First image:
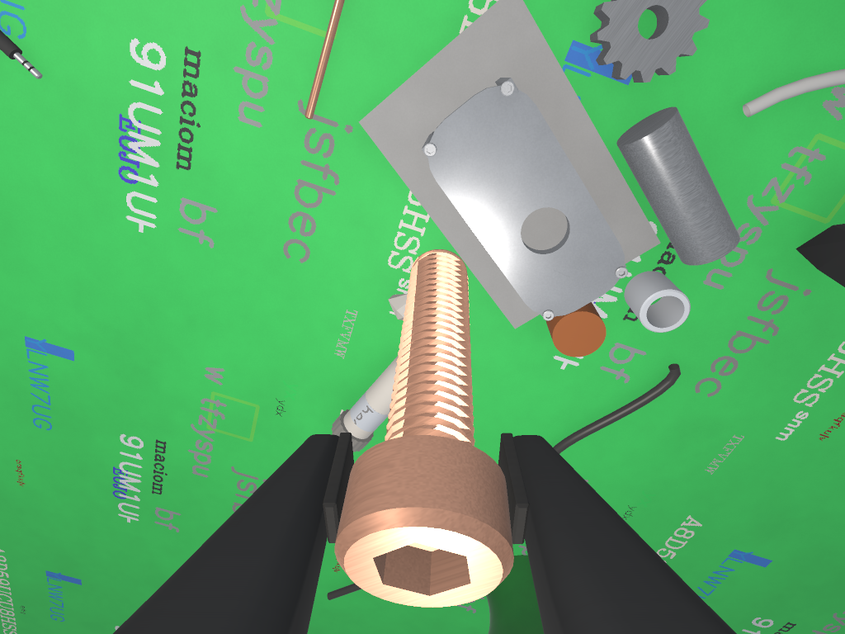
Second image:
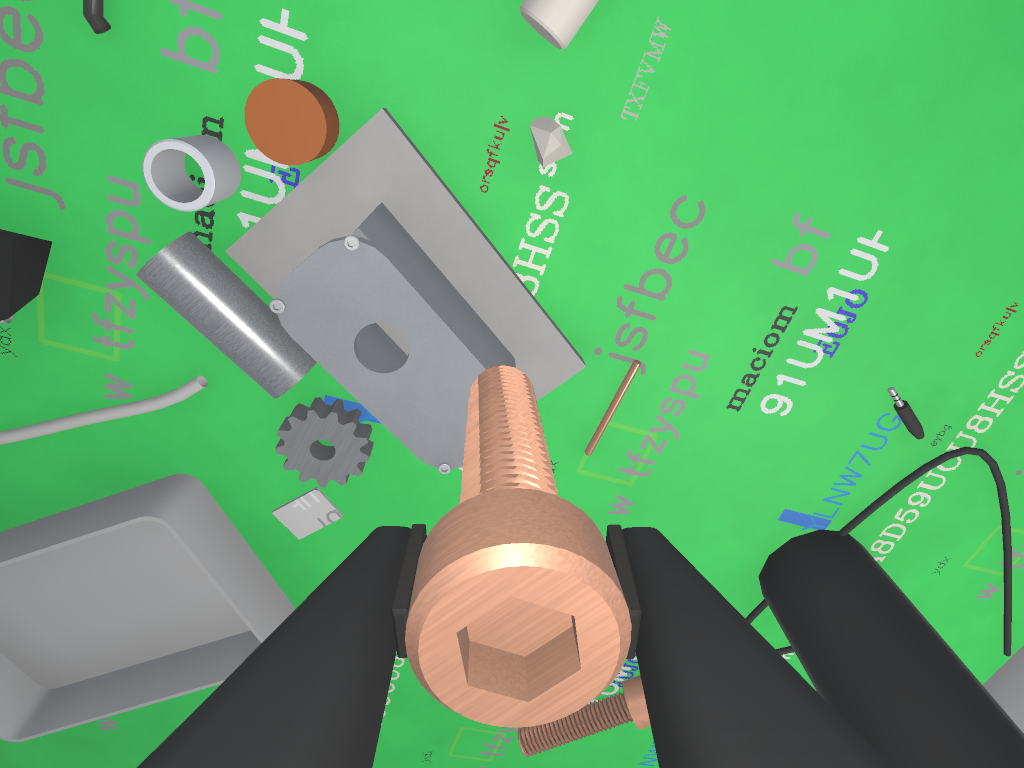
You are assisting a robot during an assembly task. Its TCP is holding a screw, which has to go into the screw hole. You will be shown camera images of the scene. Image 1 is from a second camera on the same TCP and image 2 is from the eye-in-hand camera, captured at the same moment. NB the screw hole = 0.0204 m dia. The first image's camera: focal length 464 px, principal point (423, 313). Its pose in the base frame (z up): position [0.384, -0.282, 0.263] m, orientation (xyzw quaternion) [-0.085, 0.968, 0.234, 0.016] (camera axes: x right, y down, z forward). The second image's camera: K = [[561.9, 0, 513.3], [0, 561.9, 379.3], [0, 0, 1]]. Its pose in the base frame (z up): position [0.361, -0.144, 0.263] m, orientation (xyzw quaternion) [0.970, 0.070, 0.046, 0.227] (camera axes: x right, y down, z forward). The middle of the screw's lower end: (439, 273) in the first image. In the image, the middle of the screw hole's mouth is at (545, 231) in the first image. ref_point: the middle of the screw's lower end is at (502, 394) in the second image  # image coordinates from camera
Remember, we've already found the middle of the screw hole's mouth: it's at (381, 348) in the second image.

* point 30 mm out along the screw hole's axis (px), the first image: (558, 255)
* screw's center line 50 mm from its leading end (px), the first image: (433, 370)
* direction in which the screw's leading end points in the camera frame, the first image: [0.06, -0.57, 0.82]
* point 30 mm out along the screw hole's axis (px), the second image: (367, 385)
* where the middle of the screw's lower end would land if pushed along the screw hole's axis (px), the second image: (497, 339)
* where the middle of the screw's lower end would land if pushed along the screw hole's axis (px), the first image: (443, 235)
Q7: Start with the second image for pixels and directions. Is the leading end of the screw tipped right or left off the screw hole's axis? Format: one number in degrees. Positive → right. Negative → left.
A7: 2
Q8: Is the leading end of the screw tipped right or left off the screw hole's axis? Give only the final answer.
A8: right
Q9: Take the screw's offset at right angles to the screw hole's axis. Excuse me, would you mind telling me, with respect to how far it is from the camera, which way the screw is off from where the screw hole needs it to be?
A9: Too near the camera
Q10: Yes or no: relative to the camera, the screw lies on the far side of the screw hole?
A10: No
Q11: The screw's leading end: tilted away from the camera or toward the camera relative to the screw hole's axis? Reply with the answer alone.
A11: away
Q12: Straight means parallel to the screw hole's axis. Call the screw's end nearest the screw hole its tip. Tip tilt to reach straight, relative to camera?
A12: 8° toward the camera.
